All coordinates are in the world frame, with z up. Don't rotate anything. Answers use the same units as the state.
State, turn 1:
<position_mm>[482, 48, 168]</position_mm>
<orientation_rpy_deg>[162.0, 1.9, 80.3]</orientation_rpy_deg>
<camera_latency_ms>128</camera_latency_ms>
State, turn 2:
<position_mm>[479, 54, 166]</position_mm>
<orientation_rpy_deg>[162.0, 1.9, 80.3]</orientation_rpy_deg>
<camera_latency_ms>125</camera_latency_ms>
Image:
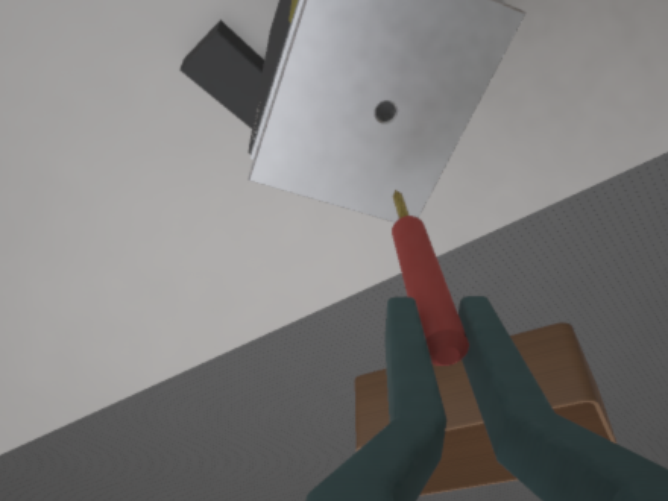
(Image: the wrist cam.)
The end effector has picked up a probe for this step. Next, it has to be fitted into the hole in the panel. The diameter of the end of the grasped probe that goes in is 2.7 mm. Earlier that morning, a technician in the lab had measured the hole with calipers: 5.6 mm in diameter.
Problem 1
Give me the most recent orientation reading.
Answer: [162.0, 1.9, 80.3]
